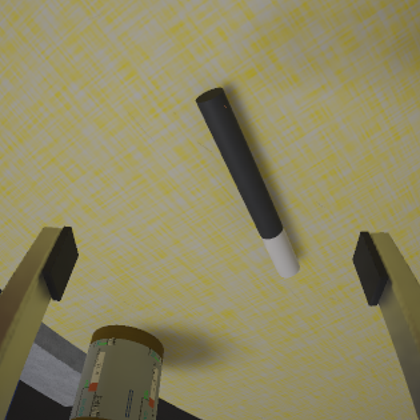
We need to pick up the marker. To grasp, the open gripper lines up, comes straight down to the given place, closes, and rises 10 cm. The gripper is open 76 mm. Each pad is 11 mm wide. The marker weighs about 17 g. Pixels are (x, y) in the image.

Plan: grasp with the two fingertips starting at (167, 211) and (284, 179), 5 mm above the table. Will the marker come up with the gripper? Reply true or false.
true
